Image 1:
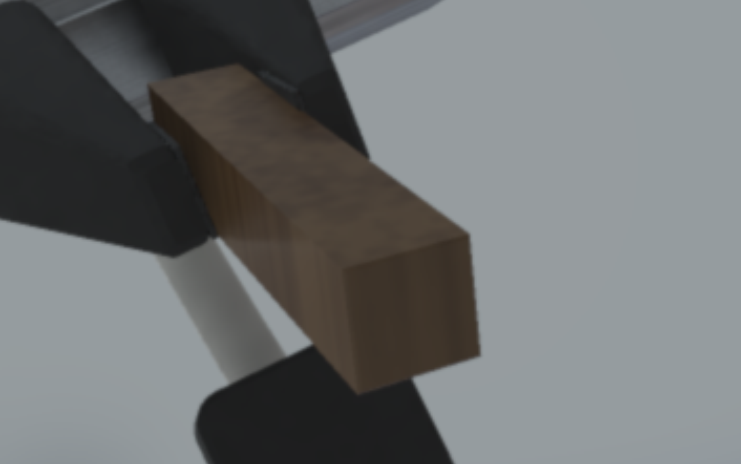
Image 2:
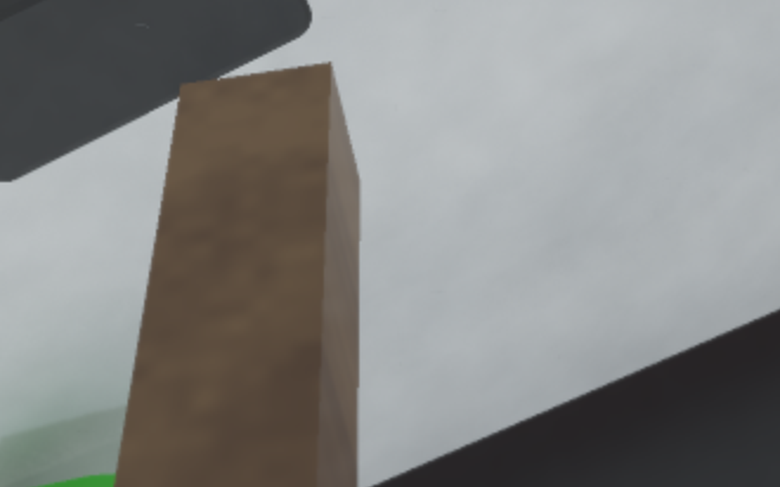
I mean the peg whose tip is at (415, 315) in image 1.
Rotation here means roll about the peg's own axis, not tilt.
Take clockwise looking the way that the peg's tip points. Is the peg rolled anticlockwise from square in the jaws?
yes

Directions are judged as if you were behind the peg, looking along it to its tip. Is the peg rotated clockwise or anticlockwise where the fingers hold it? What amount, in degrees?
anticlockwise, 12.6 degrees

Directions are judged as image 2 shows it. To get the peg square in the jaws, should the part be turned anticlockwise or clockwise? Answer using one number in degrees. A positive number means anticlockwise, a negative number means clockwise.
-12.6

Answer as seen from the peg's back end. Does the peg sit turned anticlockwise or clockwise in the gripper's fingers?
anticlockwise
